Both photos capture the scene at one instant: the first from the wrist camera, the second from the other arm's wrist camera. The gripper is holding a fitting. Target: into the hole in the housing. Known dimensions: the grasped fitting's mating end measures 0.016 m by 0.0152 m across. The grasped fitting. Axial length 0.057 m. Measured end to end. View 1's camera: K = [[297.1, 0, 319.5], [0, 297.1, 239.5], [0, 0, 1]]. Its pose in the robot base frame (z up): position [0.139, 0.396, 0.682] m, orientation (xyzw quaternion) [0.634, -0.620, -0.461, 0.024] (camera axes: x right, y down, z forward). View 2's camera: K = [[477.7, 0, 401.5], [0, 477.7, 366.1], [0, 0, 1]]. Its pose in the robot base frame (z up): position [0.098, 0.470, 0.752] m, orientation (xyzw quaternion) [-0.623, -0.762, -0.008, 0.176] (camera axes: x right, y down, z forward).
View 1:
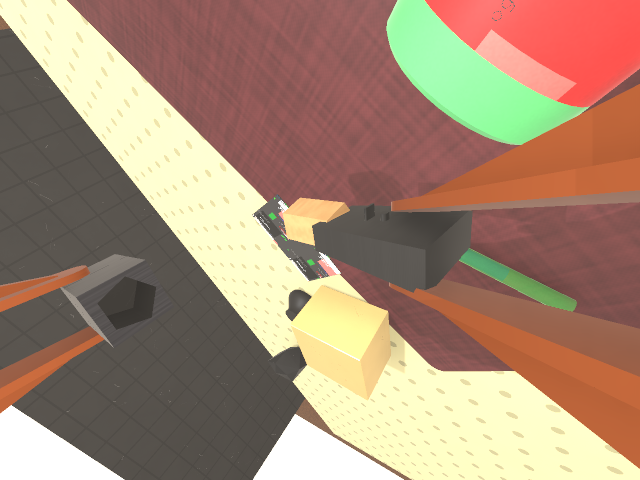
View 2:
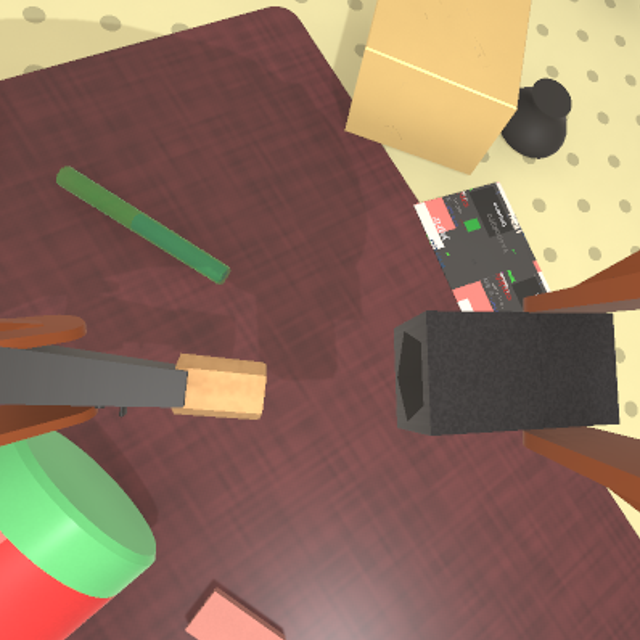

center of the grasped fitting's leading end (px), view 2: (263, 392)
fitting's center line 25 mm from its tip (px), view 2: (161, 383)
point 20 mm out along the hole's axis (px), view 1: (154, 314)

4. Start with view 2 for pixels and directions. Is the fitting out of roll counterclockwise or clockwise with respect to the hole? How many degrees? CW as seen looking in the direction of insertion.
6 degrees clockwise

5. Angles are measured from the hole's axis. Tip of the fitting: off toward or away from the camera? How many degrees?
Away, 4°

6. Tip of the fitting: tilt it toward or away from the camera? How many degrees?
Toward, 4°
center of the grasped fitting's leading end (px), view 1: (297, 219)
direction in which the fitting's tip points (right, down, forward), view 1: [-0.73, -0.17, 0.66]
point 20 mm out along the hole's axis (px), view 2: (292, 378)

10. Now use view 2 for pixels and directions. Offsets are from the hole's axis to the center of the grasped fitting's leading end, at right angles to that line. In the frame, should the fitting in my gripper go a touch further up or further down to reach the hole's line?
up

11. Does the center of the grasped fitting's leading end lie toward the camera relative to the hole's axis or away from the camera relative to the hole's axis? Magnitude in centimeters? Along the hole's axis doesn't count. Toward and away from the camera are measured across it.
5.56 cm away

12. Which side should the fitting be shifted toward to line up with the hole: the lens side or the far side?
the lens side
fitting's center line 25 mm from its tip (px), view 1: (350, 229)
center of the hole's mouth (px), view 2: (409, 375)
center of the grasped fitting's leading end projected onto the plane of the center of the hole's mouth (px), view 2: (355, 389)
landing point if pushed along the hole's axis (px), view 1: (256, 221)
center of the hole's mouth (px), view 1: (130, 302)

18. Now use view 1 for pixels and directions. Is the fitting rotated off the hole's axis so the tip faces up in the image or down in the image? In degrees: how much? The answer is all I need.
8 degrees up

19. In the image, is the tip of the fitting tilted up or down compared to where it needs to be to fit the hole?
up
